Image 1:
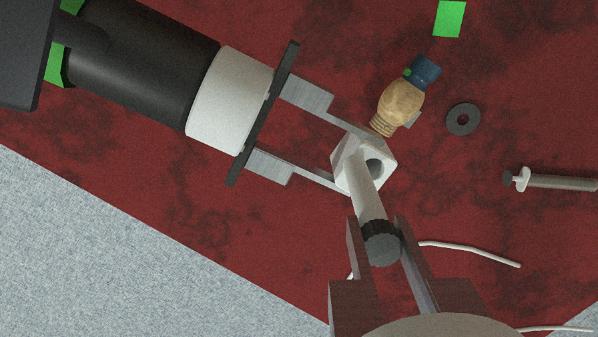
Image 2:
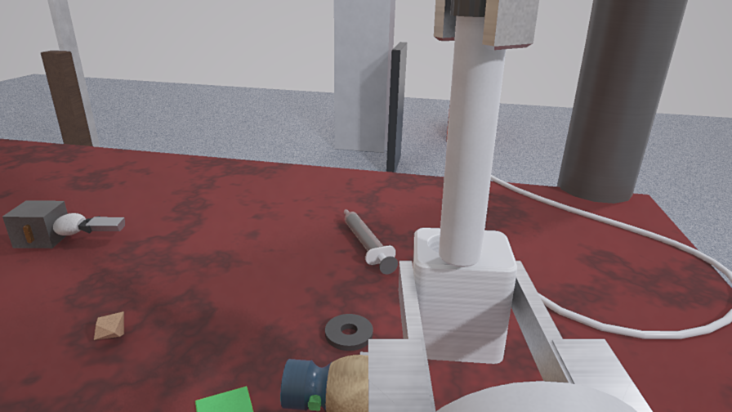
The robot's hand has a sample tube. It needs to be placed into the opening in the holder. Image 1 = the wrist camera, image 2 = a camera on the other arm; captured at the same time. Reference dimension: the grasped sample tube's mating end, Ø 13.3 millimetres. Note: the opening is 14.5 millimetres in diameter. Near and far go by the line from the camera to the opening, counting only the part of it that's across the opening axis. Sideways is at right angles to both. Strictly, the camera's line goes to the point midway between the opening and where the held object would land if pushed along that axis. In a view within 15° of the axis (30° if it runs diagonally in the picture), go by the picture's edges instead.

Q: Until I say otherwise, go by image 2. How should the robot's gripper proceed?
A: Shift the sample tube 0.0036 m left and 0.0122 m to the far side. Then guide it straight in.
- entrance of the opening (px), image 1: (372, 169)
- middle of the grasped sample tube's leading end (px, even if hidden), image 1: (354, 164)
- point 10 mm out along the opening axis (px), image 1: (375, 177)
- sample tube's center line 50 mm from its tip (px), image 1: (368, 208)
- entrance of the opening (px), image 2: (449, 243)
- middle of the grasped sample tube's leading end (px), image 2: (459, 256)
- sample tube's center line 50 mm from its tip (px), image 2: (474, 99)
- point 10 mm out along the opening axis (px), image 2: (451, 217)
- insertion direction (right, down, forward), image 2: [0.00, 0.90, 0.43]
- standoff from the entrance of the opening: 0.0024 m
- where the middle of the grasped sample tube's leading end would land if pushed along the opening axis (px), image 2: (458, 263)
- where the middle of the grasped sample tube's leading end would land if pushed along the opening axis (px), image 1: (353, 162)
